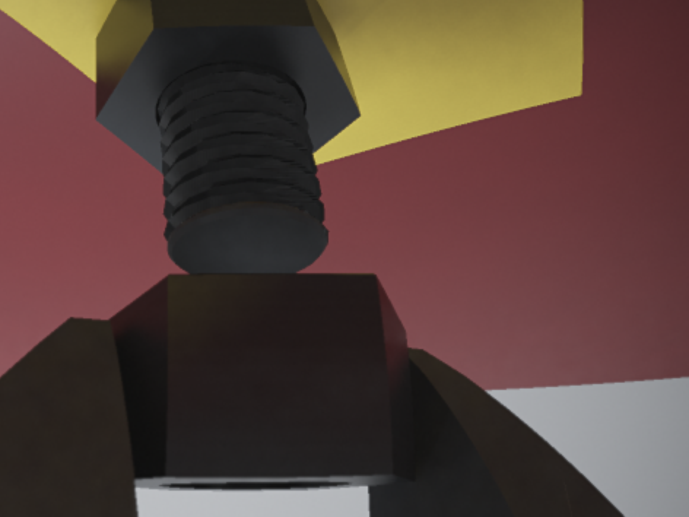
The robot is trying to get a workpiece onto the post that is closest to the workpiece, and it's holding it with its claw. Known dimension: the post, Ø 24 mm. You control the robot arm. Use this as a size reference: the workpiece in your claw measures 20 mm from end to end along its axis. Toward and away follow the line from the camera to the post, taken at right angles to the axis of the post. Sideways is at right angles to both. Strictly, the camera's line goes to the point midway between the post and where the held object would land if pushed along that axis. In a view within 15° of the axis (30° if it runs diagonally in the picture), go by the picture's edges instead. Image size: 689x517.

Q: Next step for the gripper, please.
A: It's lined up and straight, so slide it straight on.
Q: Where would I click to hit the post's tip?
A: [247, 253]
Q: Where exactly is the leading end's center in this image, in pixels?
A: [253, 330]
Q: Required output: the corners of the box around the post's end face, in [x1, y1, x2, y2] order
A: [172, 215, 323, 282]
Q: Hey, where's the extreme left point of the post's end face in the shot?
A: [172, 258]
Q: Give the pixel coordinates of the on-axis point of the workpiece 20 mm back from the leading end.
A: [255, 483]
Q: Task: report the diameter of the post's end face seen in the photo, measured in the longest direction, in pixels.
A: 151 px
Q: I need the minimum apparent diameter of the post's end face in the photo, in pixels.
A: 67 px
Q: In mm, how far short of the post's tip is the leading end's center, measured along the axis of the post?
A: 11.4 mm
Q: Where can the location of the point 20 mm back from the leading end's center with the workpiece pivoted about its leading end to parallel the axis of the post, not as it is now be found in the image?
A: [255, 483]
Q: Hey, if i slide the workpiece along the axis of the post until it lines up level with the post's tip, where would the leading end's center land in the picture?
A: [248, 252]
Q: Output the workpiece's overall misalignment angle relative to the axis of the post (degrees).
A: 0 deg
